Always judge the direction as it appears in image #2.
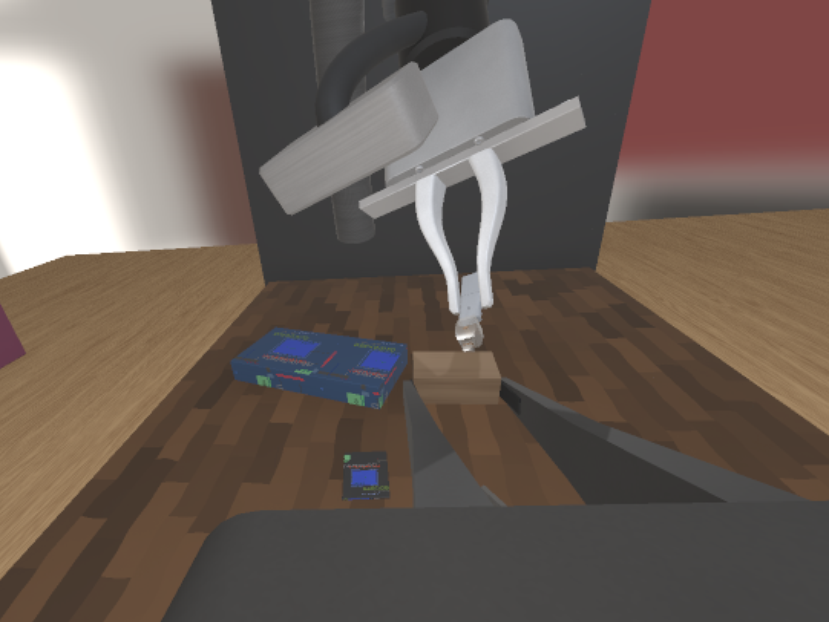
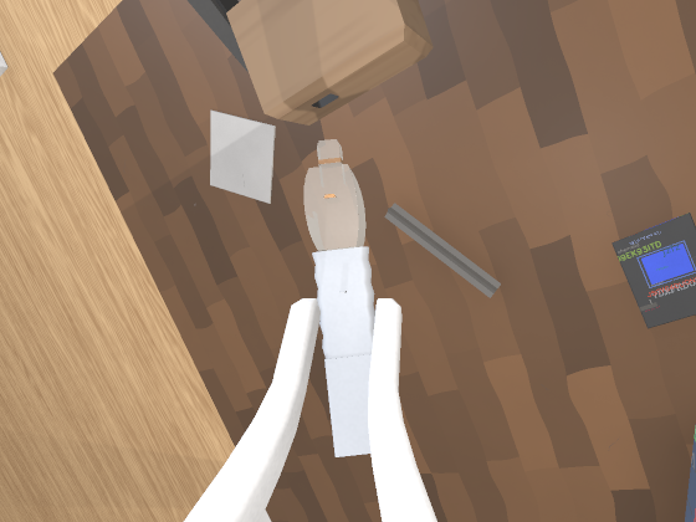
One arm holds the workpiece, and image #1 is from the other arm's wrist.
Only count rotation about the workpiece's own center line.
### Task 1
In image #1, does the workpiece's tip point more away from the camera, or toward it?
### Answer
toward
